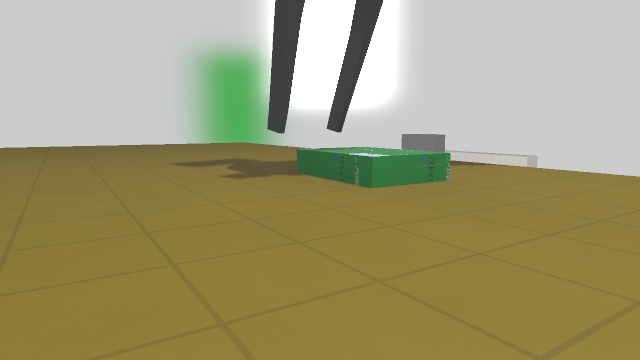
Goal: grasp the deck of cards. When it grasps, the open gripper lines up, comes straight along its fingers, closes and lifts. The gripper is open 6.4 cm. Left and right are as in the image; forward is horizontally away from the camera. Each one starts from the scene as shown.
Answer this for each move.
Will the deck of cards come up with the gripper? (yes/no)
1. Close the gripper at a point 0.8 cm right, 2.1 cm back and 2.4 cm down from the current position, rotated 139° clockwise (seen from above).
no
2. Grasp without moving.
no
